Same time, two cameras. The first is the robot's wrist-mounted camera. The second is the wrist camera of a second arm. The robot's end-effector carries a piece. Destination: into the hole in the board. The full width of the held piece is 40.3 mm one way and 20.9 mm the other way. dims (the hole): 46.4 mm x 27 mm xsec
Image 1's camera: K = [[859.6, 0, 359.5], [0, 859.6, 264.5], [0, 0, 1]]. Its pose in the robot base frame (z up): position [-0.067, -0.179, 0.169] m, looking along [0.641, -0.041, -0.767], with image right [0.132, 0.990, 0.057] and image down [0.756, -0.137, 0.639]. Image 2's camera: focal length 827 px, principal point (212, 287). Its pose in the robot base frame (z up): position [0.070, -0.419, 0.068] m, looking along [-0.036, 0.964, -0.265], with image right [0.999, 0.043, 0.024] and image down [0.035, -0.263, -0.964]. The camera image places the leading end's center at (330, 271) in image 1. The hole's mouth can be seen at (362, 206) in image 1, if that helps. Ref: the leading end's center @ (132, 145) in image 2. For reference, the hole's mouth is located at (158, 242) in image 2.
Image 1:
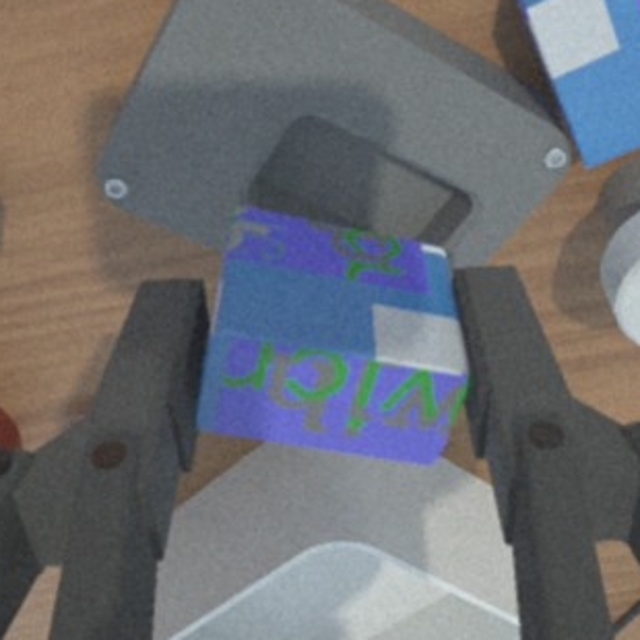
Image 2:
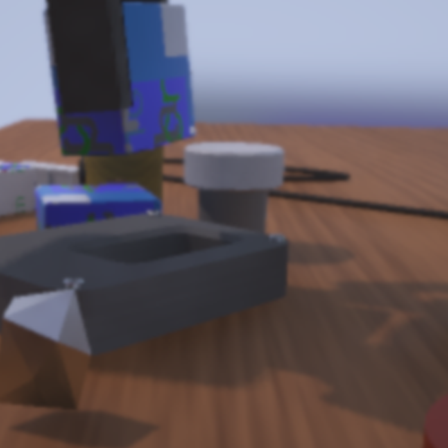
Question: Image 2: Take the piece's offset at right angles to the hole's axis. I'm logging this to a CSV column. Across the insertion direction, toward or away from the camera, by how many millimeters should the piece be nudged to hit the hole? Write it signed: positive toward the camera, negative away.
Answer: -6.1

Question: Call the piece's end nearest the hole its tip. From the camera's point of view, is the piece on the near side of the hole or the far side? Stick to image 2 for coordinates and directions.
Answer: The near side.

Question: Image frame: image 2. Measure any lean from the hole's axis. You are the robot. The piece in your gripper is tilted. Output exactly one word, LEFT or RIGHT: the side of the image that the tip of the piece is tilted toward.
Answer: RIGHT

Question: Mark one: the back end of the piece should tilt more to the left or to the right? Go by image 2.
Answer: right

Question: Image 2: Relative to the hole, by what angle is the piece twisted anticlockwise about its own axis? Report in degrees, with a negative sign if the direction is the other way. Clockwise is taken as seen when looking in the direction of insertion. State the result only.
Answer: 18

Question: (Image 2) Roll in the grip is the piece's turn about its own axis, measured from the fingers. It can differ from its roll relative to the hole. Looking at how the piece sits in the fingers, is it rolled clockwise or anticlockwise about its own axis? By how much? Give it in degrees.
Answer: Clockwise, 16°
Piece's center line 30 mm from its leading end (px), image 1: (330, 376)
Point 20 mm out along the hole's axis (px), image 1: (368, 264)
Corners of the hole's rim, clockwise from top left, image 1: (300, 112), (483, 205), (414, 285), (239, 206)
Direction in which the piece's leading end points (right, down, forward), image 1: [-0.03, -0.56, 0.83]
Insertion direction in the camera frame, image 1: [-0.06, -0.64, 0.77]
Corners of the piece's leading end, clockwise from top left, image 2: (60, 156), (136, 138), (196, 136), (127, 155)
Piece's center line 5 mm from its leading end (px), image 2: (130, 127)
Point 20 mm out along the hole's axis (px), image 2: (158, 173)
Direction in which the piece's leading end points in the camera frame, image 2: [0.08, 0.96, 0.27]
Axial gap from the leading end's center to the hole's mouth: 28.3 mm
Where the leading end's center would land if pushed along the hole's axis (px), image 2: (132, 246)
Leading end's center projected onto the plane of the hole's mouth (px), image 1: (326, 186)

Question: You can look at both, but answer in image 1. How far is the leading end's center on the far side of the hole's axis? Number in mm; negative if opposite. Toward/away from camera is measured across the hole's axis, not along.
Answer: -5.9
